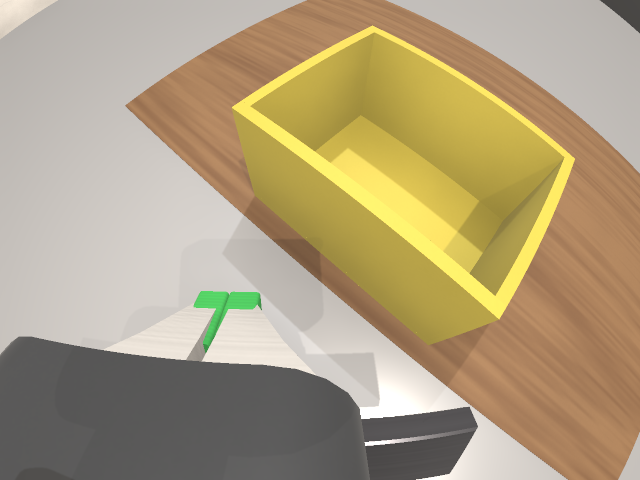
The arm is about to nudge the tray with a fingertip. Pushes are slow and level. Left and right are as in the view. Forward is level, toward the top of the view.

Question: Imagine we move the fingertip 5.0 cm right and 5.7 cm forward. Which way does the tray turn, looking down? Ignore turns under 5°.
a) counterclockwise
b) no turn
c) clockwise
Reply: c
